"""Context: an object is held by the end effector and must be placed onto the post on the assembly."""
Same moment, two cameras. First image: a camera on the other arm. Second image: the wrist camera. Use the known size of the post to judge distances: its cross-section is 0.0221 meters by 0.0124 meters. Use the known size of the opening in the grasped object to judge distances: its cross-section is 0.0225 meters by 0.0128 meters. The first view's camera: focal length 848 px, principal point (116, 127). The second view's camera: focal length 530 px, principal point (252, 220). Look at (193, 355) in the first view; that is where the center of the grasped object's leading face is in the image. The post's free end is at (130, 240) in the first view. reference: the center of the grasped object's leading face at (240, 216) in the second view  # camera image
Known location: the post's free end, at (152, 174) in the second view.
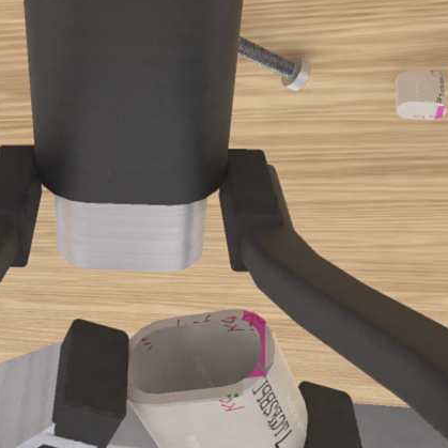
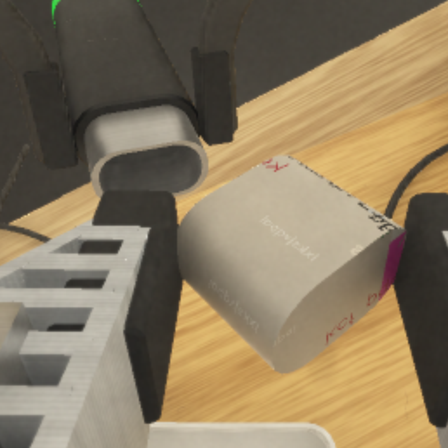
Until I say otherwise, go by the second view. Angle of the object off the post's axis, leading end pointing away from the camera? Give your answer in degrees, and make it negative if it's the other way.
-7

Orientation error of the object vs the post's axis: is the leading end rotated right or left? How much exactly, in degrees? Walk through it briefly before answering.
Leading end at (240, 216)
20 mm back along its center line: (332, 290)
If it were straight, that would be at (286, 308)
The difference has a component of 51.8 px right
At about 7.34 px/mm, that's 51.8 / 7.34 = 7.1 mm
Its back end leans asin(7.1 / 20) = 21° that way, so its leading end points left
Answer: left, 21°

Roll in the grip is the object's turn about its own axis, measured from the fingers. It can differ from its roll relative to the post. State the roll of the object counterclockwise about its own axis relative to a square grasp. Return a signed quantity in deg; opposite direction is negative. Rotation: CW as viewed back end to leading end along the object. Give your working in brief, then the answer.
Across its leading end, its midline runs from (171, 260) to (300, 178)
Square in the fingers, that would run from (170, 256) to (300, 182)
So it's rolled about 4° counterclockwise
Answer: 4

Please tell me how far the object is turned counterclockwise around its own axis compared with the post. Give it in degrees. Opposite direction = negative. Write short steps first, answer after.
Across its leading end, its midline runs from (171, 260) to (300, 178)
Matched to the post, that would run from (170, 255) to (300, 184)
So it's rolled about 5° counterclockwise
Answer: 5

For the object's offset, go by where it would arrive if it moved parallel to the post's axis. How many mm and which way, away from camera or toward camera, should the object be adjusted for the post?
1.1 mm away from the camera.

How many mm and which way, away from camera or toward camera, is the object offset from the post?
1.1 mm toward the camera.
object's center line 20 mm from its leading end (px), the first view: (230, 421)
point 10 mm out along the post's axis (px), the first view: (129, 286)
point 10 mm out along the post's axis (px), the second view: (162, 205)
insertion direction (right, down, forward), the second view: [-0.32, -0.61, 0.72]
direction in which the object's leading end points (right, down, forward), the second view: [-0.65, -0.51, 0.56]
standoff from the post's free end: 21.8 mm
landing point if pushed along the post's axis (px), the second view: (205, 147)
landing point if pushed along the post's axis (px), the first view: (201, 261)

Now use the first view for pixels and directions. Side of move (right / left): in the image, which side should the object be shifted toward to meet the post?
Left
